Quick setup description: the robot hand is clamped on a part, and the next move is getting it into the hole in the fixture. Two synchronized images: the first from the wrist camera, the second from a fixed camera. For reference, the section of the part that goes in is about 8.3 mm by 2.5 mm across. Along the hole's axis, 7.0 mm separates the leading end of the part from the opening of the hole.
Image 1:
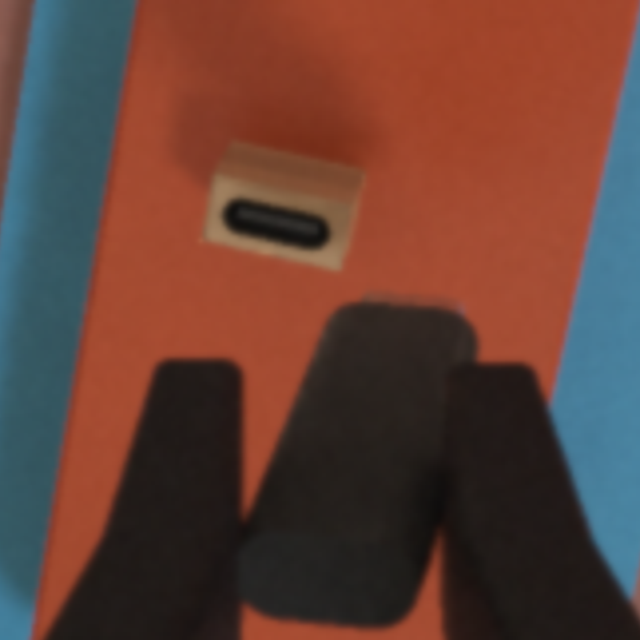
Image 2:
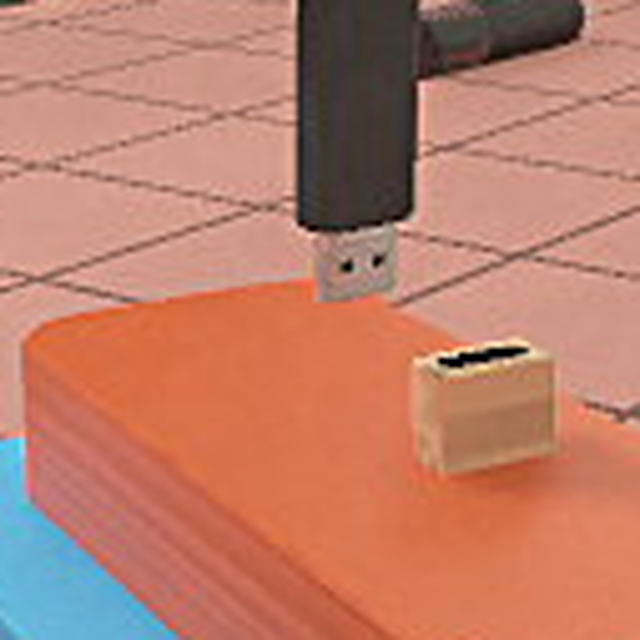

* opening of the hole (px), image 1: (276, 224)
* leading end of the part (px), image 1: (411, 308)
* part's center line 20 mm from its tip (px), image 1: (381, 404)
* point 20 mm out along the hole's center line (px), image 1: (234, 318)
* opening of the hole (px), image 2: (483, 356)
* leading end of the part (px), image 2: (354, 296)
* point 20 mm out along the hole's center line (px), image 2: (480, 138)
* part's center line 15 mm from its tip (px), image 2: (356, 130)
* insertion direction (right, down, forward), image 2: [0.02, 0.99, 0.13]
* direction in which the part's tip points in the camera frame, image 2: [-0.02, 0.99, 0.16]
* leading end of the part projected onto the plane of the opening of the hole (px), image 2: (355, 373)
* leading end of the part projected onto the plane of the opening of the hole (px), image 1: (420, 275)

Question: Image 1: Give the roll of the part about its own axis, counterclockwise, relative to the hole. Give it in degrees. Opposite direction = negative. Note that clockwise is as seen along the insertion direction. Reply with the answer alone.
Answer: 9.1

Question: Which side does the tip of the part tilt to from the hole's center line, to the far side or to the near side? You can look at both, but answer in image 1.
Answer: far side

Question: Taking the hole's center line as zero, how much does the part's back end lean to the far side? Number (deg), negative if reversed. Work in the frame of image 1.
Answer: -2.2

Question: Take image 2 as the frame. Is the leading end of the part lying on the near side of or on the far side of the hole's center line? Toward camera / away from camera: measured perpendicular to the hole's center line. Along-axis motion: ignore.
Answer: near side

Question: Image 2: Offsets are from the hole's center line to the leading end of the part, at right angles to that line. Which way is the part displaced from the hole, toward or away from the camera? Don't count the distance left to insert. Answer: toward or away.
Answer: toward

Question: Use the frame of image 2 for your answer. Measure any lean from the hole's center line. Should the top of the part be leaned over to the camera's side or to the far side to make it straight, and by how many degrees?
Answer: To the far side, 1.6 degrees.

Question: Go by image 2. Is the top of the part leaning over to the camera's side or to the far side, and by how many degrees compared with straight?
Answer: To the camera's side, 1.6 degrees.
